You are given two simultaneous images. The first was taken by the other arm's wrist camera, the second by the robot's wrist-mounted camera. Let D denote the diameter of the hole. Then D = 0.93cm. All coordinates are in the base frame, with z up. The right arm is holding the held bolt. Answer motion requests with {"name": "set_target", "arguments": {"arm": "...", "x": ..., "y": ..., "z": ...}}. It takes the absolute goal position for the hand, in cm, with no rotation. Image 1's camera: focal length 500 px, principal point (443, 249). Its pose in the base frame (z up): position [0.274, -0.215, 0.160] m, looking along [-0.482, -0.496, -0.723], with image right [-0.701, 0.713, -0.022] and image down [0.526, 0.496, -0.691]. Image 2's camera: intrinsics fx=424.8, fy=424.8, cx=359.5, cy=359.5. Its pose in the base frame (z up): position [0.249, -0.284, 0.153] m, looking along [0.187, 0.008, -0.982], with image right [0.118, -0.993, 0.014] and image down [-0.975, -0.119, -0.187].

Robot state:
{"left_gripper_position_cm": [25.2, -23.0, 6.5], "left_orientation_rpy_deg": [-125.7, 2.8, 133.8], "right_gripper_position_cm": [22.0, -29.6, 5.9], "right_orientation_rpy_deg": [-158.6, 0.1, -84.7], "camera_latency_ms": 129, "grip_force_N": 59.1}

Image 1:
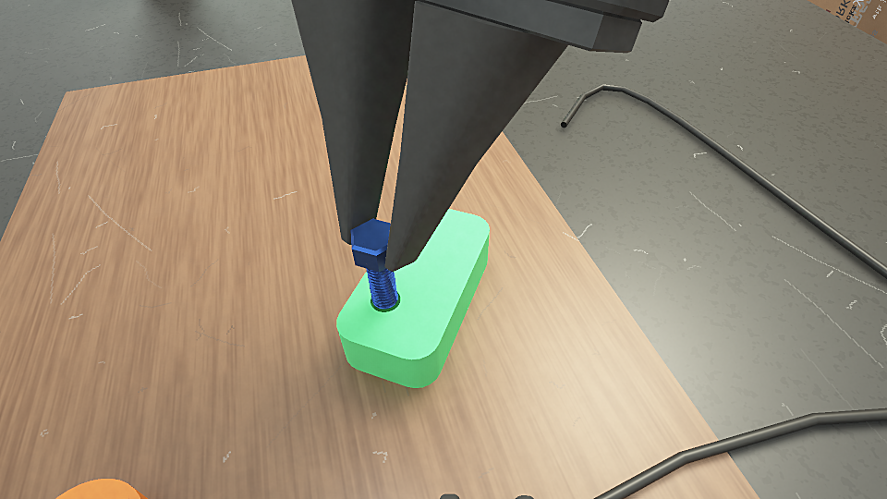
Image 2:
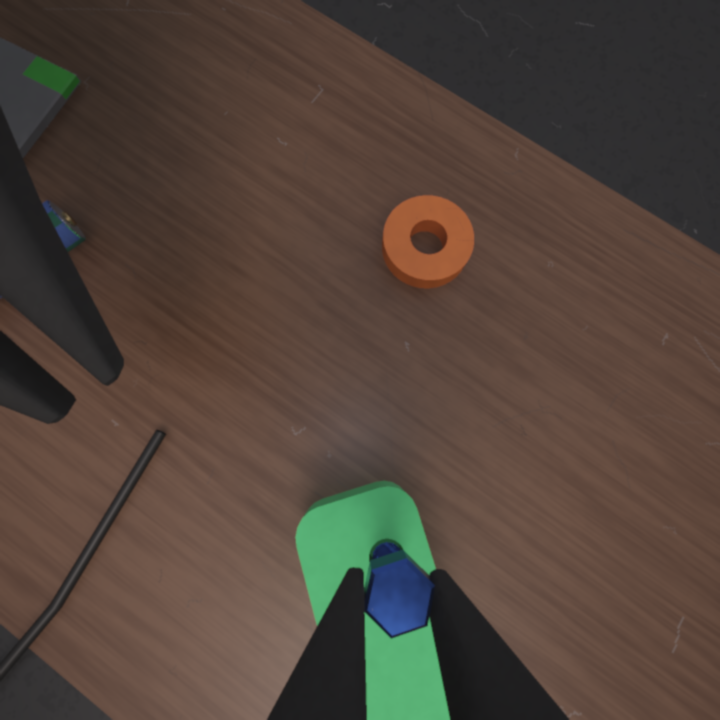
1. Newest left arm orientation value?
[-125.7, 2.8, 133.8]
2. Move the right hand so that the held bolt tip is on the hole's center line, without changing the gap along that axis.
{"name": "set_target", "arguments": {"arm": "right", "x": 22.0, "y": -29.6, "z": 5.9}}
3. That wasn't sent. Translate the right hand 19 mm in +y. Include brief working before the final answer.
Now at [22.0, -29.6, 5.9]
Move by [0.0, 1.9, 0.0]
x: 22.0 + 0.0 = 22.0
y: -29.6 + 1.9 = -27.7
z: 5.9 + 0.0 = 5.9
So: {"name": "set_target", "arguments": {"arm": "right", "x": 22.0, "y": -27.7, "z": 5.9}}
